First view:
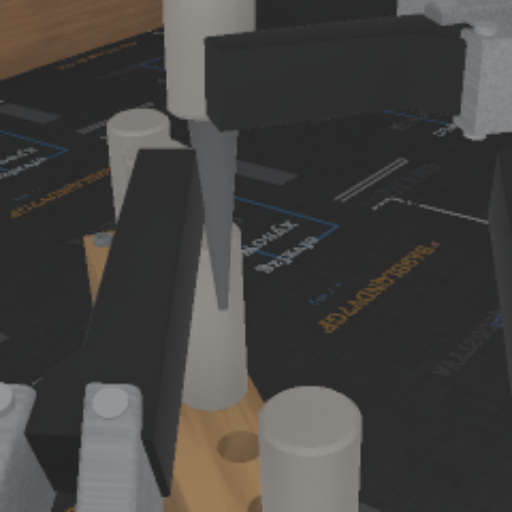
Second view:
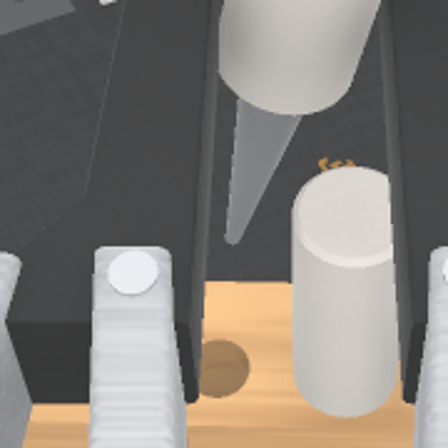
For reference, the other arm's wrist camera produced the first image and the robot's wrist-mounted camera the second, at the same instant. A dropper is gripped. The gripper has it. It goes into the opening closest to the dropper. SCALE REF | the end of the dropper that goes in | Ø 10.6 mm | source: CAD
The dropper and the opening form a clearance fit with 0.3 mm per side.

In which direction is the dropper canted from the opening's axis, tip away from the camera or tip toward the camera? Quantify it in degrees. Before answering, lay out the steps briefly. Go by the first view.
Tip at (223, 308)
50 mm back along its center line: (211, 80)
If it were straight, that would be at (212, 94)
The difference has a component of 19.0 px away from the camera
At about 1.93 px/mm, that's 19.0 / 1.93 = 9.8 mm
Its rear end leans asin(9.8 / 50) = 11° that way, so its tip points toward the camera
Answer: 11° toward

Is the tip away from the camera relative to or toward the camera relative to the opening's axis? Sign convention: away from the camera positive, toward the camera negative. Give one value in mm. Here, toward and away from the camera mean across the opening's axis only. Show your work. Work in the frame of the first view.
The first view: tip at (223, 308), opening at (240, 446)
The second view: tip at (232, 238), opening at (218, 368)
Let g be the gap along the axis, d the offset away from the first view's camera, and s the offset to the right in the first view
s ≈ -1.9 mm
In the first view it looks 29.9 mm out along the axis: 0.72 g + 0.69 d = 29.9
In the second view it looks 3.9 mm across the axis (right is positive): 0.91 d - 0.42 s = 3.9
Solving: g = 38.3 mm, d = 3.4 mm
Answer: 3.4
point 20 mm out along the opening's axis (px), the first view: (236, 382)
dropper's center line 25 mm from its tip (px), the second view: (259, 145)
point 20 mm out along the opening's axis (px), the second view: (212, 306)
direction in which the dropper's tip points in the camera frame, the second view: [-0.19, 0.66, 0.73]
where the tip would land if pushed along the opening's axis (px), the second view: (240, 364)
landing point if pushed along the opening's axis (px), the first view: (231, 437)
